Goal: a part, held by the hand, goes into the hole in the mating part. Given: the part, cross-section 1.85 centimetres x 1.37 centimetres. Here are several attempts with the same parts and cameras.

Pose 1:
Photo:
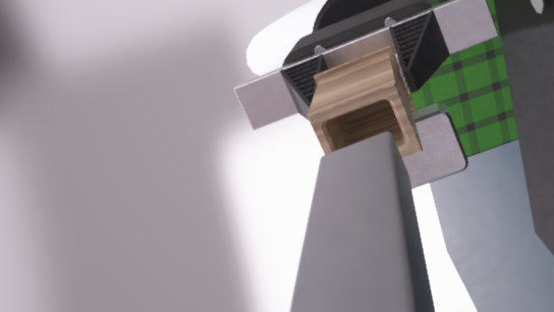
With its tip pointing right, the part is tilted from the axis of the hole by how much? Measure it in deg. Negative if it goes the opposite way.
0
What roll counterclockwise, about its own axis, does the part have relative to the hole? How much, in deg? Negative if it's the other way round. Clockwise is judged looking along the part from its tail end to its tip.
0
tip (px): (364, 168)
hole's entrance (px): (365, 134)
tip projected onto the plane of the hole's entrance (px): (364, 133)

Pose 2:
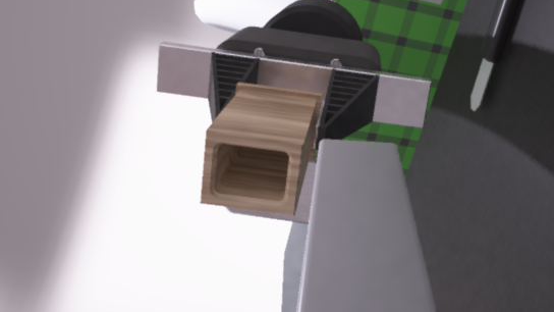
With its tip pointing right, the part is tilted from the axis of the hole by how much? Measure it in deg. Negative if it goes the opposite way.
-2
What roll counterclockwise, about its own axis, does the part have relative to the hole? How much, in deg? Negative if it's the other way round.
4
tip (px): (356, 167)
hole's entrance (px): (250, 174)
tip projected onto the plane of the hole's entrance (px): (357, 140)

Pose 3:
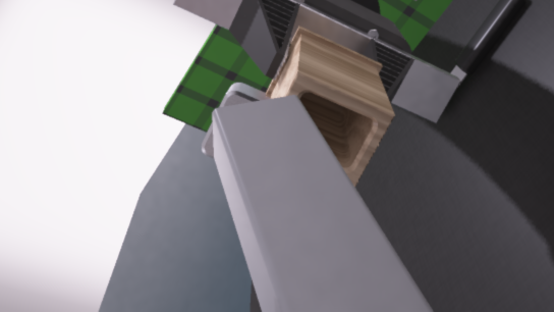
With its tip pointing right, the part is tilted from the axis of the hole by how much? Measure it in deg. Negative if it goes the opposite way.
-22
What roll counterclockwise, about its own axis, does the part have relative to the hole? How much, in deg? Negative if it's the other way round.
24
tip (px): (256, 126)
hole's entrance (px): (327, 132)
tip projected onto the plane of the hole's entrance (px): (261, 107)

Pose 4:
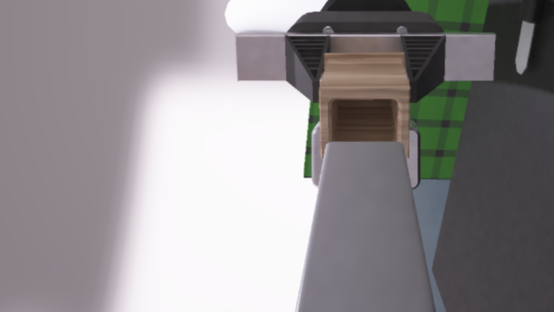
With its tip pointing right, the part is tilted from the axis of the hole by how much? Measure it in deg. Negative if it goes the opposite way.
0
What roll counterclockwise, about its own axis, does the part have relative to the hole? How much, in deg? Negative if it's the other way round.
0
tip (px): (364, 168)
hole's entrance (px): (364, 124)
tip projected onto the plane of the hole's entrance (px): (364, 124)

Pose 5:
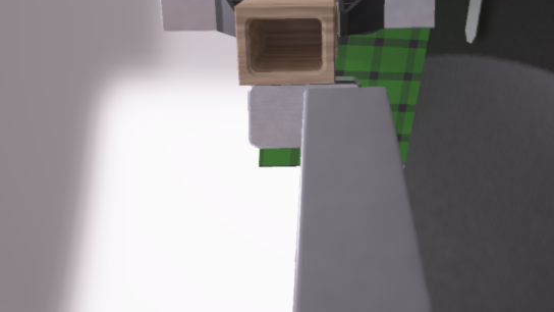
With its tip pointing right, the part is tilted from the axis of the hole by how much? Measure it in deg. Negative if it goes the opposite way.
0
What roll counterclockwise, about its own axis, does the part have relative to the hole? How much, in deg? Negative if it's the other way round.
0
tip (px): (345, 111)
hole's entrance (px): (286, 46)
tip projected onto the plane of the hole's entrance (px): (341, 79)

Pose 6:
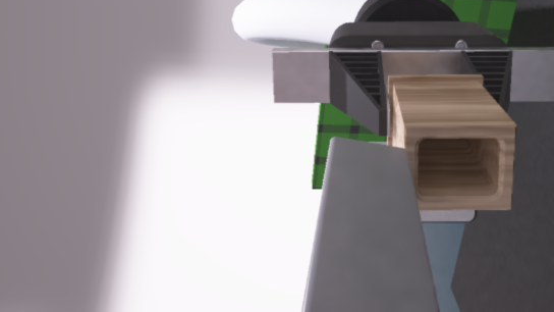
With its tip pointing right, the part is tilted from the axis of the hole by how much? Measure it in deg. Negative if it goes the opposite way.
1
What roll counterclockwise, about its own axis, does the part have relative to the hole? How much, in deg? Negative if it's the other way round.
-10
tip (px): (364, 168)
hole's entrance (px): (459, 169)
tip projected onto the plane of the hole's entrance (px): (364, 167)

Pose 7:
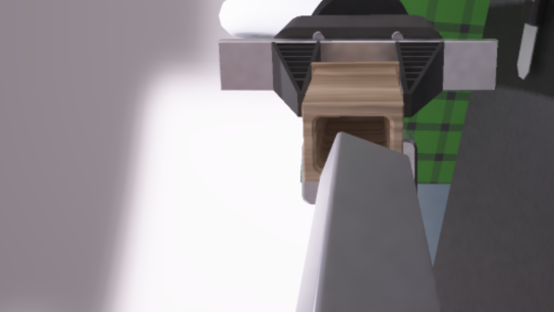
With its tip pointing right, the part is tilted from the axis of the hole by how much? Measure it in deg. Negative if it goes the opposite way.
0
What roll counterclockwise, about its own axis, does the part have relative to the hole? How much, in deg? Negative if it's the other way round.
-21
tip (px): (364, 168)
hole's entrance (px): (353, 144)
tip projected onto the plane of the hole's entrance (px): (364, 145)

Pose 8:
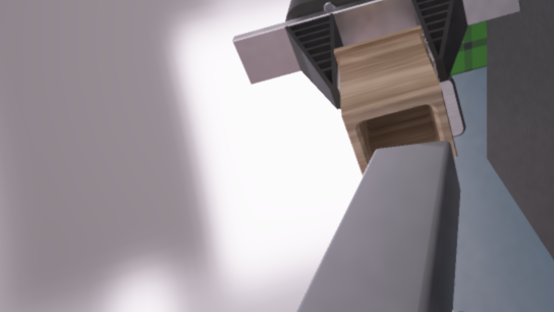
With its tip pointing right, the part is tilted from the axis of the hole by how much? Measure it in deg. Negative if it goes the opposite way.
13
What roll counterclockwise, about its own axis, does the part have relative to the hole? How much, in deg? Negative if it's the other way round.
-1
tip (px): (417, 171)
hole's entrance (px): (401, 138)
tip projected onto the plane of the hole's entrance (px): (408, 136)
